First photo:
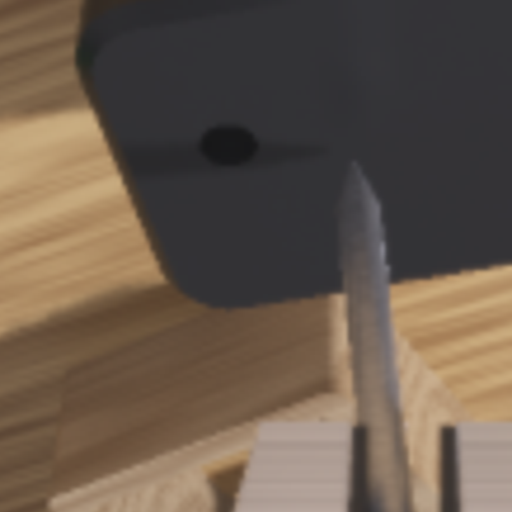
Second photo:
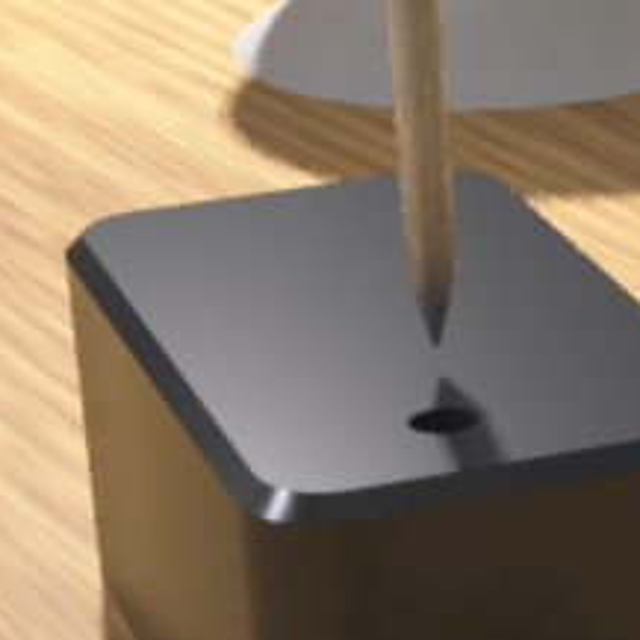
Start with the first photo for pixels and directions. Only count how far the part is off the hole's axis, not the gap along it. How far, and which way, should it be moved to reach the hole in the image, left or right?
10 mm left

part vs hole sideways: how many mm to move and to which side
10 mm, left

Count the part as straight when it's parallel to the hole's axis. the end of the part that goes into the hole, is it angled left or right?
left
